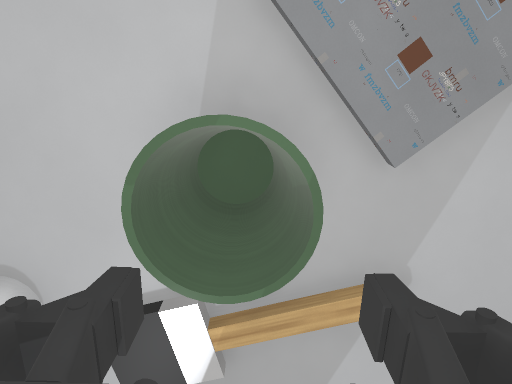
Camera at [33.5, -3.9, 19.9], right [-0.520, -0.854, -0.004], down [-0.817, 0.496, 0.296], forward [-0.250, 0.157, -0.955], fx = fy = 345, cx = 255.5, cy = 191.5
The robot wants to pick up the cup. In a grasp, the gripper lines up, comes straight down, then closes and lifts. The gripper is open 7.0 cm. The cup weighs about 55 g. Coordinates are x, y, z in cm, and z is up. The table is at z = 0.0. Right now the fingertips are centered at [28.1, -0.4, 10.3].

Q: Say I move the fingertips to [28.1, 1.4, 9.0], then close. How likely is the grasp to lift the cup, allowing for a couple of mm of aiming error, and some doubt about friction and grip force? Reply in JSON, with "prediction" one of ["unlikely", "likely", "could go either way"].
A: {"prediction": "unlikely"}

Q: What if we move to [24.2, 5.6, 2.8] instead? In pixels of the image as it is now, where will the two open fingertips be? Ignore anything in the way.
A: [141, 315] and [261, 318]

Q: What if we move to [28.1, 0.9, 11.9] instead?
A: [89, 345] and [336, 351]

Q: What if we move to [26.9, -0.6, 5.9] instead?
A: [193, 253] and [348, 257]
